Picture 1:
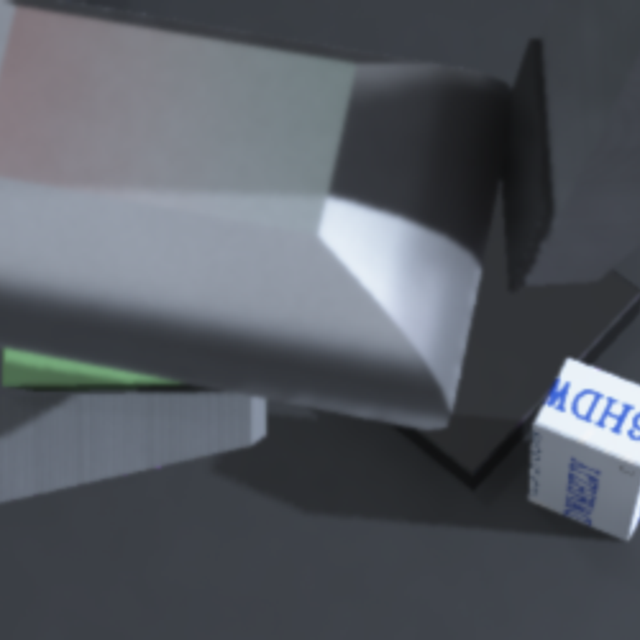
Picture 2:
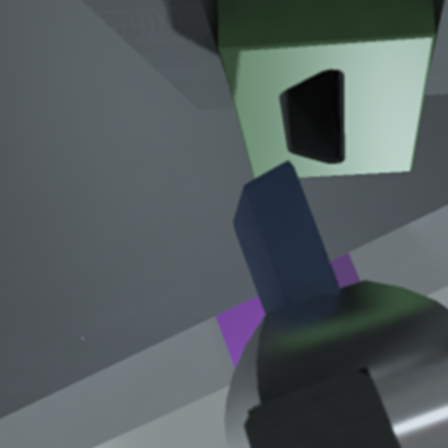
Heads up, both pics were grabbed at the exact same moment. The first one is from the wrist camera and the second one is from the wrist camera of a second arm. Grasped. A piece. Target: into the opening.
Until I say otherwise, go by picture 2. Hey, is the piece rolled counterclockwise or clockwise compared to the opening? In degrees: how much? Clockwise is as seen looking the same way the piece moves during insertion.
Clockwise, 11.3°
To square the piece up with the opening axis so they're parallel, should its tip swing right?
Yes
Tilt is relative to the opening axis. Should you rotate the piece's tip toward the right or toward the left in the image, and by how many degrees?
Toward the right, 18.2°
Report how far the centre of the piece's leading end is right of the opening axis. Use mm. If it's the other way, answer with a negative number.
-10
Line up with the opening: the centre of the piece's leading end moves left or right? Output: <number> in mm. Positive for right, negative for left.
10
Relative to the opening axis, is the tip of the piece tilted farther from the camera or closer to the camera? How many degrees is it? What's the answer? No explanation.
Closer, 6.1°
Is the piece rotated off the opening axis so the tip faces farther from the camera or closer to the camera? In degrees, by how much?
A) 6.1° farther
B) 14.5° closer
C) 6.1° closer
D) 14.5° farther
C
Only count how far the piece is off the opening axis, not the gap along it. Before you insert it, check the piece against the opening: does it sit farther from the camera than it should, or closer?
Closer
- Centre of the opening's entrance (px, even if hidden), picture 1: (206, 273)
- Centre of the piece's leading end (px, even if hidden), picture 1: (173, 351)
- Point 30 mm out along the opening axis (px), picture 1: (171, 245)
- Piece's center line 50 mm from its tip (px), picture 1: (165, 132)
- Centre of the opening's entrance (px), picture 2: (314, 123)
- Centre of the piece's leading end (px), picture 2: (257, 198)
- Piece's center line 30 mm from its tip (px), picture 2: (320, 372)
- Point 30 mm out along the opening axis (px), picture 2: (321, 296)
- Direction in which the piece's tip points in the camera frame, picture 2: [-0.34, -0.93, 0.13]
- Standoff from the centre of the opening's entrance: 14 mm
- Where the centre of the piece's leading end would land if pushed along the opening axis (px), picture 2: (255, 121)
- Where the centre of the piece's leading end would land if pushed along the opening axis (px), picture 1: (189, 357)
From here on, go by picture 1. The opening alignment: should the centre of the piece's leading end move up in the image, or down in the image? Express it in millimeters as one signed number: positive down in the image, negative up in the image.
-10
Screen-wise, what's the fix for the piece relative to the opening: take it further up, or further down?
Take it further up on the screen.
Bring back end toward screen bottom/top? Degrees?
Toward screen bottom, 17.9°
